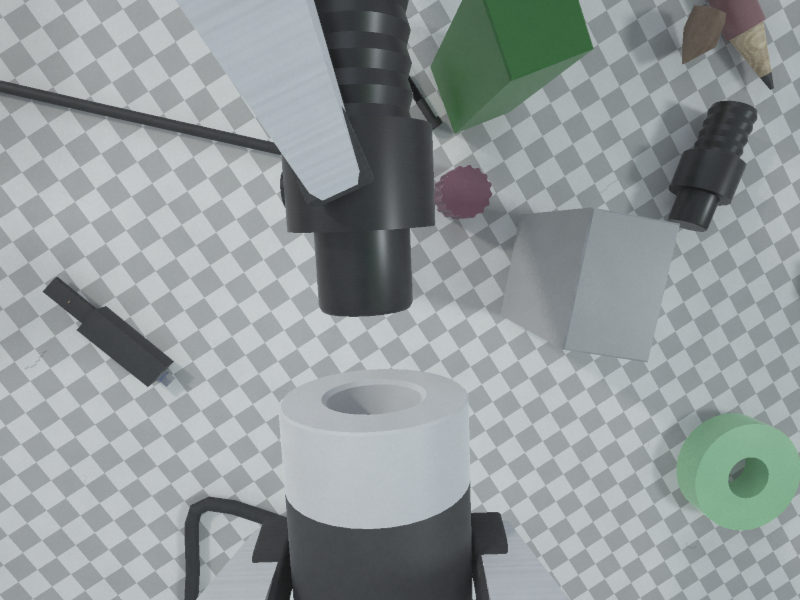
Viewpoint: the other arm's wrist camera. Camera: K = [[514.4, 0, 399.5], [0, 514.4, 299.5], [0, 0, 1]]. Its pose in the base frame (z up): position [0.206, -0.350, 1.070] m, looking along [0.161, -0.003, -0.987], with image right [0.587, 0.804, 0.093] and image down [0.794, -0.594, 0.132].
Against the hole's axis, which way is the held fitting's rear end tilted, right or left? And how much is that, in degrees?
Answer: left, 0.3°
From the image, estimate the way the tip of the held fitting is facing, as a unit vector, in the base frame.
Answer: [0.83, -0.55, -0.04]
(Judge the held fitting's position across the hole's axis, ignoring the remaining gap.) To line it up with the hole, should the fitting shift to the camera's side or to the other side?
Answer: the camera's side
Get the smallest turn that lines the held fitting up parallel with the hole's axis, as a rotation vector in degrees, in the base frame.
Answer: [-1, -1, 0]
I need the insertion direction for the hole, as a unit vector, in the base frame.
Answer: [0.83, -0.56, -0.02]
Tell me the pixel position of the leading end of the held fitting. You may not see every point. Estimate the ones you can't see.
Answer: [366, 307]
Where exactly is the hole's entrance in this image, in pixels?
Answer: [374, 395]
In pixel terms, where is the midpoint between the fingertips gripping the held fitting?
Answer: [355, 198]
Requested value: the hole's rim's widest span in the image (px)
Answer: 96 px
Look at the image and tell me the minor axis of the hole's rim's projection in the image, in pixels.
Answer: 32 px
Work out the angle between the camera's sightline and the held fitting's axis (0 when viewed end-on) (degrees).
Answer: 79.4°
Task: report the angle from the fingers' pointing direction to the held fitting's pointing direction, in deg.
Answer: 21.6°
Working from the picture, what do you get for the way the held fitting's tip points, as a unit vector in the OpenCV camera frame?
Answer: [0.04, 0.98, 0.17]
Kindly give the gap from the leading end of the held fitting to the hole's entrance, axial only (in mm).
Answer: 15 mm
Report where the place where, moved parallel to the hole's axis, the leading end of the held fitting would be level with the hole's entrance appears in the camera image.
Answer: [370, 390]
